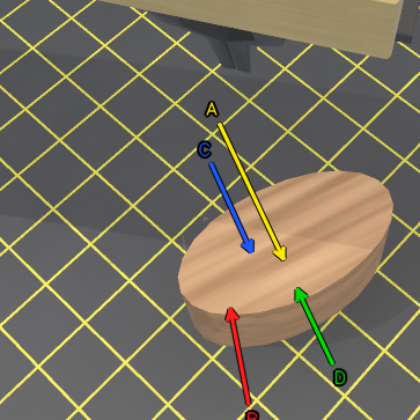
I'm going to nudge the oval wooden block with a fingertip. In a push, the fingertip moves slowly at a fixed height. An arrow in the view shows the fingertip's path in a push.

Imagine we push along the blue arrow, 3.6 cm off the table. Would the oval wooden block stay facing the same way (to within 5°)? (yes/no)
no
